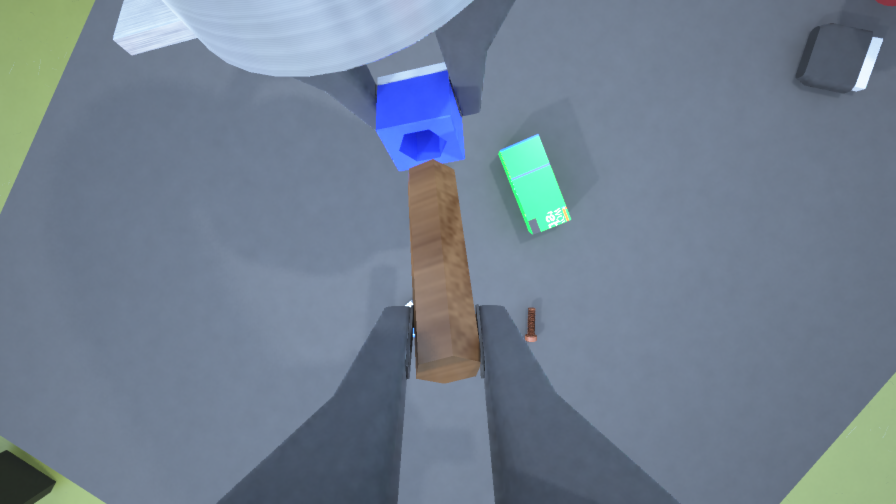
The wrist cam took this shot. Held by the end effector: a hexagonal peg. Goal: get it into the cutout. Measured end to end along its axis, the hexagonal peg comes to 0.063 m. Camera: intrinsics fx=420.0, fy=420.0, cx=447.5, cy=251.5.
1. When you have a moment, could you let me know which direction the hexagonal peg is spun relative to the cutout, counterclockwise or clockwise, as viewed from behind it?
Counterclockwise

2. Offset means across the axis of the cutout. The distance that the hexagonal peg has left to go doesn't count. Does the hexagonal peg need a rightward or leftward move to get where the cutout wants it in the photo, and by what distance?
Leftward, 2.3 mm

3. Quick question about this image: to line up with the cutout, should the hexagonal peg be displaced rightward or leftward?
It should be displaced leftward.

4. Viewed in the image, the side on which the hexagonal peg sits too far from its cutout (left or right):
Right

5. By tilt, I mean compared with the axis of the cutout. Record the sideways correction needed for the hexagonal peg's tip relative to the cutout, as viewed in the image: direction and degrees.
Right, 2.2°

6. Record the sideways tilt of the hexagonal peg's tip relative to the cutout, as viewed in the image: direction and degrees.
Left, 2.2°

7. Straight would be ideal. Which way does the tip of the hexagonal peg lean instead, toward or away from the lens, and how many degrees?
Away from the lens, 11.5°
